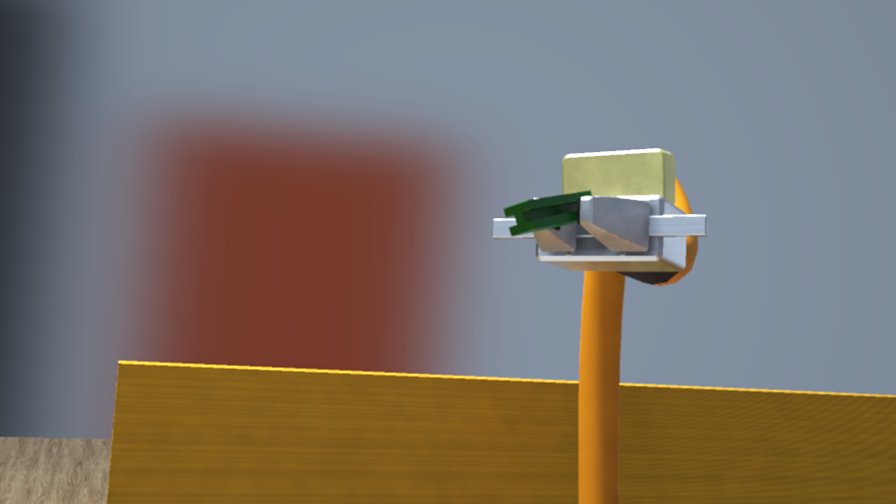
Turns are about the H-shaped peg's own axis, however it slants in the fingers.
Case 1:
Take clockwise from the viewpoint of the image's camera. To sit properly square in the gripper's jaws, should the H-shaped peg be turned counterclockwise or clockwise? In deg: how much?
15.5° clockwise

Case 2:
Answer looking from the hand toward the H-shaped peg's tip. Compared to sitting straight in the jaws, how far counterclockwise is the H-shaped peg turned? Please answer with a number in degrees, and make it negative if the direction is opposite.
-15.5

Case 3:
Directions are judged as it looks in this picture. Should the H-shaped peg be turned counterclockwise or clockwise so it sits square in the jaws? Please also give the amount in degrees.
15.5° clockwise

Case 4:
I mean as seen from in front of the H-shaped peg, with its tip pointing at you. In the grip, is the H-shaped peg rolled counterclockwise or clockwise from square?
Counterclockwise

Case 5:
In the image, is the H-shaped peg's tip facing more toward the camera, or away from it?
Toward
